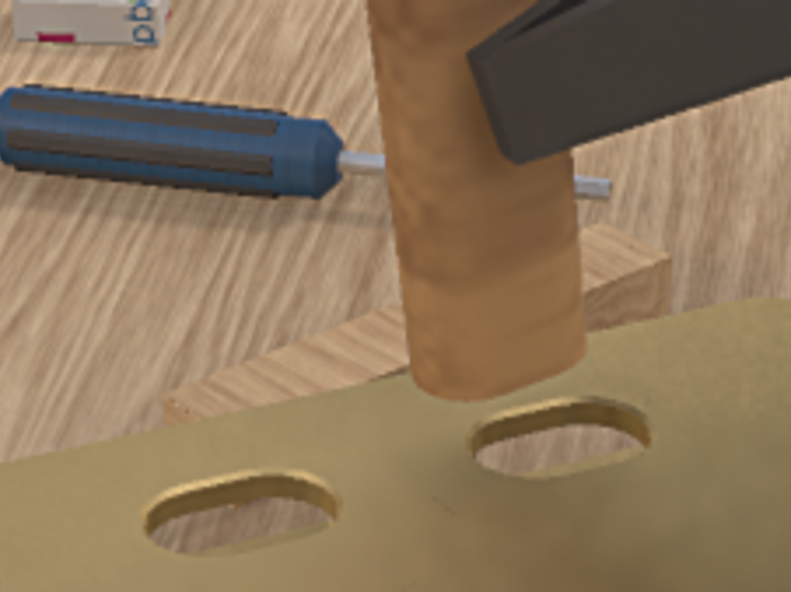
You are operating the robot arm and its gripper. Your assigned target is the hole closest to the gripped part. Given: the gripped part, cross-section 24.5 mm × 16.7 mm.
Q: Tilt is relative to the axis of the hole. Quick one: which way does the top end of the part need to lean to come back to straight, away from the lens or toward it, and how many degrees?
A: Away from the lens, 3.7°
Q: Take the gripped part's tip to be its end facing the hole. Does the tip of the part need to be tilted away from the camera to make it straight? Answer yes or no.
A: no
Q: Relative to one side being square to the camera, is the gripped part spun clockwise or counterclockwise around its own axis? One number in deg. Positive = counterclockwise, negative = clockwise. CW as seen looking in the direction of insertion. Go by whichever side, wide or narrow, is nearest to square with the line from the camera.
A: 27.4
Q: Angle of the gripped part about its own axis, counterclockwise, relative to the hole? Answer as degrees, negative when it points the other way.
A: 3.6
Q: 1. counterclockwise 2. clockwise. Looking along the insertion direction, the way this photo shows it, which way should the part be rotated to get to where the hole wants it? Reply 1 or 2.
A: 2
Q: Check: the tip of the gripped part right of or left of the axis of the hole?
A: Left
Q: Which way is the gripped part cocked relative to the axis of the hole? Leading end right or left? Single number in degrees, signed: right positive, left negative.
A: 5.4
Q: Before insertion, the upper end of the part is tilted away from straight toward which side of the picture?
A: Left
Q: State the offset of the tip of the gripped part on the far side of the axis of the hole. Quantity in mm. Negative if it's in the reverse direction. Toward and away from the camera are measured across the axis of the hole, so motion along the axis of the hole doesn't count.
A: 1.0
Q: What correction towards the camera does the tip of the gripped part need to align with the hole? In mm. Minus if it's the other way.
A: 1.0
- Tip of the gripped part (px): (499, 357)
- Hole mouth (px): (560, 436)
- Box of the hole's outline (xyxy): [470, 398, 650, 475]
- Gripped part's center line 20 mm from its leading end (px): (486, 223)
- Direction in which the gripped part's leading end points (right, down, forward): [0.03, 0.76, 0.65]
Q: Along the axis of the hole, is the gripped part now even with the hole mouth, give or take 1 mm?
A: No
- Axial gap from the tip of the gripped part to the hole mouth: 11.1 mm
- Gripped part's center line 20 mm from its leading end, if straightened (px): (501, 218)
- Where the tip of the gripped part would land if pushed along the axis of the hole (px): (498, 430)
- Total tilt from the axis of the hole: 6.5°
